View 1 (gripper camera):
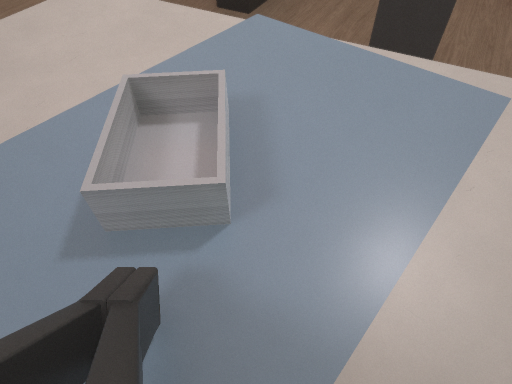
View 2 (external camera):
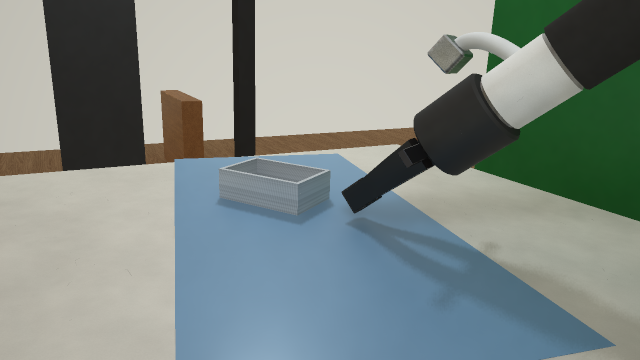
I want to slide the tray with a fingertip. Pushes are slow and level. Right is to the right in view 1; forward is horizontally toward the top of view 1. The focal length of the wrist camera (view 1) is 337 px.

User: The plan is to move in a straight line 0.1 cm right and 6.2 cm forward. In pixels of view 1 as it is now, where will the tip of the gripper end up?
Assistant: (168, 181)

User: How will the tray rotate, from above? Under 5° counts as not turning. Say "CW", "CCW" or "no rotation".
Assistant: no rotation

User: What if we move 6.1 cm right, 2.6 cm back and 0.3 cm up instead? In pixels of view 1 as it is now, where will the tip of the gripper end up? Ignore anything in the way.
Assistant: (296, 364)
